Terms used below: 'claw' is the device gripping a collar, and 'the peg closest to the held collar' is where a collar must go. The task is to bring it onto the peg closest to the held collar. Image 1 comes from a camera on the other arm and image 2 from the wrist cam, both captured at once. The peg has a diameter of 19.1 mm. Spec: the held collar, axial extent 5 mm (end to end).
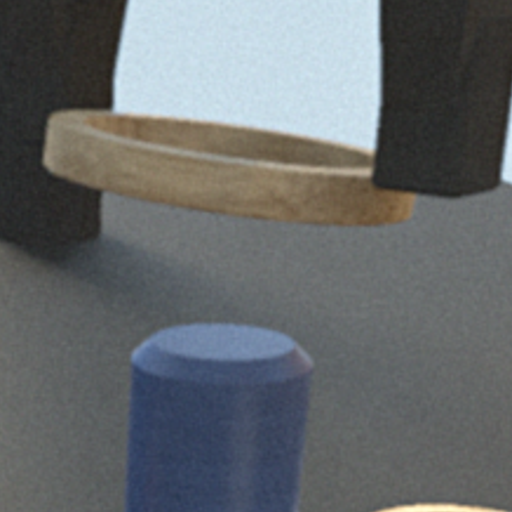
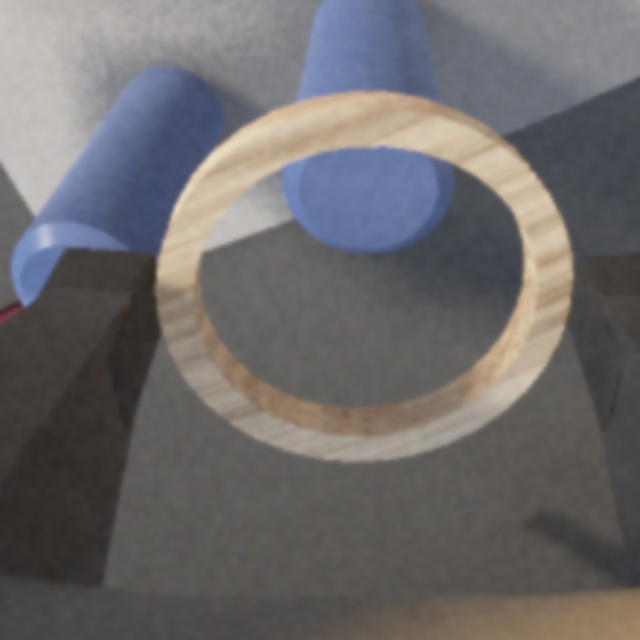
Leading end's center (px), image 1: (225, 188)
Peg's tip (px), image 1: (222, 341)
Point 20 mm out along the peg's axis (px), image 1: (237, 143)
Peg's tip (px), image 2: (368, 191)
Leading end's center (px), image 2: (364, 280)
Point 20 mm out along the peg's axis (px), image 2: (368, 300)
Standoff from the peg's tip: 15.7 mm
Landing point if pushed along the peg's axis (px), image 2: (364, 198)
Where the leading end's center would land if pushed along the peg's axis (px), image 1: (214, 342)
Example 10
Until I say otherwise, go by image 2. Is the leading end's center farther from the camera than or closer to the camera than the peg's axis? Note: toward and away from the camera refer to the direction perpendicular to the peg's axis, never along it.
Farther
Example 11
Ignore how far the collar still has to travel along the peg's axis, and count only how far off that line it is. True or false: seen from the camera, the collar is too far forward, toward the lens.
False
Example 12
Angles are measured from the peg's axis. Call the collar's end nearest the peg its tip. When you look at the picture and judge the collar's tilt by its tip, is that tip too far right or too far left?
The tip is too far left.
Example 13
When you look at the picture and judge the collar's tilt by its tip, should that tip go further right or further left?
The tip should go further right.
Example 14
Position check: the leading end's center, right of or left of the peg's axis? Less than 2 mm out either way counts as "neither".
neither
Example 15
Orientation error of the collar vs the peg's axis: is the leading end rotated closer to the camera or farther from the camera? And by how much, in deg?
Farther, 5°
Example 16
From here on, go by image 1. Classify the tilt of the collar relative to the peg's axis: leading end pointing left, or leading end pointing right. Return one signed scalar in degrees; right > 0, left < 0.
-7
